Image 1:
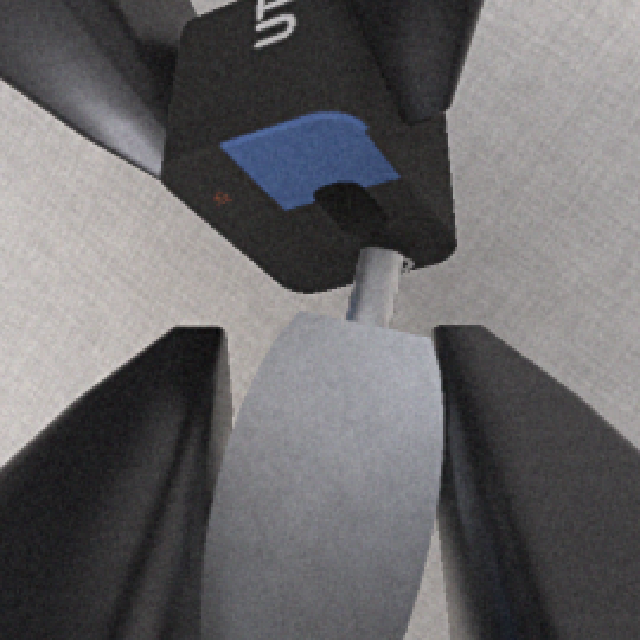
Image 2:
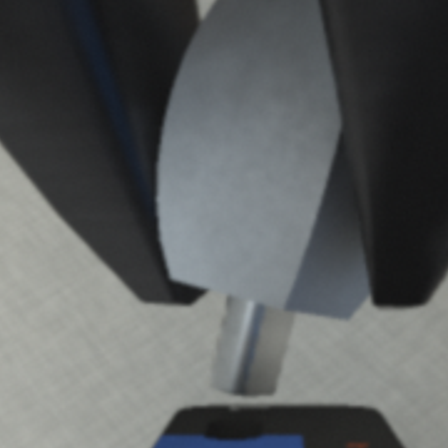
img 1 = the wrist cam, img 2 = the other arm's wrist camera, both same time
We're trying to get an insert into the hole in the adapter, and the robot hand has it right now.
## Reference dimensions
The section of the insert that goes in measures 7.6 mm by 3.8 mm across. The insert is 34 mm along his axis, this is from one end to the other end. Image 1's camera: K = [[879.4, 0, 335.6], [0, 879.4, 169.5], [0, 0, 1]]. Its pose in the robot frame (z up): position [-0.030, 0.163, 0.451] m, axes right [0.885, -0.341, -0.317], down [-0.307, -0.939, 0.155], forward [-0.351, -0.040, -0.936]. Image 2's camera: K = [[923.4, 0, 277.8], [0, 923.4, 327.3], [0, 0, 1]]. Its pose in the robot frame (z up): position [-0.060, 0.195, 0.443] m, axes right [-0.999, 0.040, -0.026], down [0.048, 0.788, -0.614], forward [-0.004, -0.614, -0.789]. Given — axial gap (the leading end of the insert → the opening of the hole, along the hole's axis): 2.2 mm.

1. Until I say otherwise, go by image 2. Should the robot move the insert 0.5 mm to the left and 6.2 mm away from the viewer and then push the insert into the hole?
No. That move goes the wrong way. Swing the insert's rear end 14° to the left, pivoting on its tip. Turn it 28° anticlockwise, as seen from its rear end. Shift the insert 0.5 mm to the left and 6.2 mm toward the viewer. Then slide it straight in.
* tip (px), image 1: [381, 264]
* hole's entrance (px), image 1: [352, 208]
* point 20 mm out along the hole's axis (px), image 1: [354, 442]
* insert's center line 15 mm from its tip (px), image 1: [345, 433]
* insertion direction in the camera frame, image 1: [0.00, -0.81, 0.58]
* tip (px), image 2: [240, 390]
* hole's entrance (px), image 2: [234, 429]
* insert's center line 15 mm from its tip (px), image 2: [284, 218]
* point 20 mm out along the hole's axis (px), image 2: [233, 172]
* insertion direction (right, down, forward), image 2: [0.00, 1.00, 0.08]
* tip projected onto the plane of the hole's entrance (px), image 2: [240, 415]
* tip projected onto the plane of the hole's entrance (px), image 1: [380, 243]
